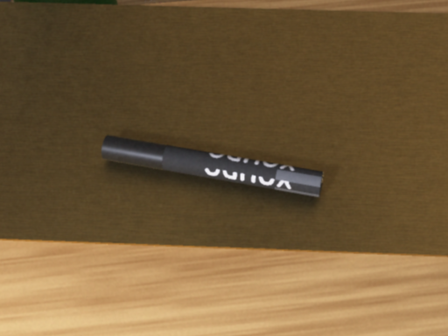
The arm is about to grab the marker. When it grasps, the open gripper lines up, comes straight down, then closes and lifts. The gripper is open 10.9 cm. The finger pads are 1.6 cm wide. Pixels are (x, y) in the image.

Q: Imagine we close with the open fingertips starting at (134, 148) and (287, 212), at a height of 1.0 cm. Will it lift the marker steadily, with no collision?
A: No
